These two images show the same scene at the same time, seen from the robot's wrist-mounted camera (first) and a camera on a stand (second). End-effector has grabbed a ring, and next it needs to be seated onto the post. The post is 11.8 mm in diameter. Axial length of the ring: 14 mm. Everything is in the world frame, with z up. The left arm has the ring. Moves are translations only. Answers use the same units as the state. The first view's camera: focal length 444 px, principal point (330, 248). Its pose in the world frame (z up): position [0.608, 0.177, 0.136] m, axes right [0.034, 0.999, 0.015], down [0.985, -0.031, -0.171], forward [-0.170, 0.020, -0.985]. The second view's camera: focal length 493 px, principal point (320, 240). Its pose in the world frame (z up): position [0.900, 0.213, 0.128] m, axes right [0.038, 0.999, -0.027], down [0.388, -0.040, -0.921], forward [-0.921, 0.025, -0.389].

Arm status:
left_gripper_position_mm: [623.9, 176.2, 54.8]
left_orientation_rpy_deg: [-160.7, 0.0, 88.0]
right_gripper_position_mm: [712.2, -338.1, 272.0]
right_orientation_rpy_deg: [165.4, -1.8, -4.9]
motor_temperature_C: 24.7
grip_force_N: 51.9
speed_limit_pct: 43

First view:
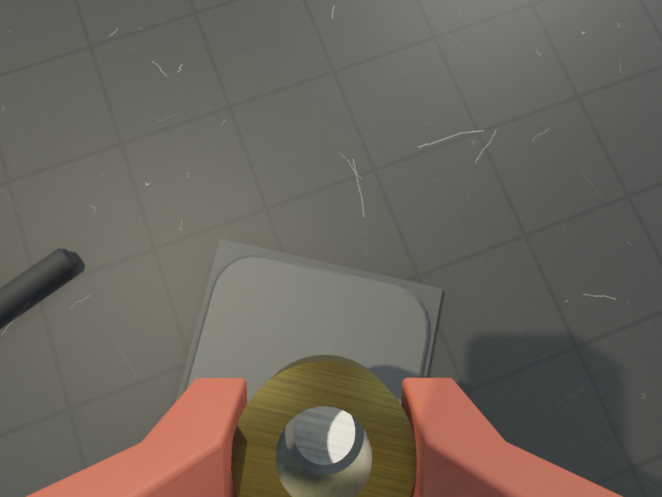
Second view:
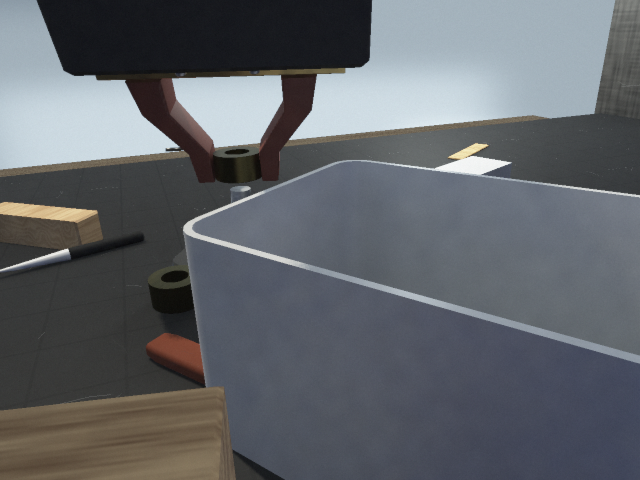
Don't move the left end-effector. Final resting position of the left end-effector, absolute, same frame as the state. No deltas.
[623.9, 176.2, 54.8]
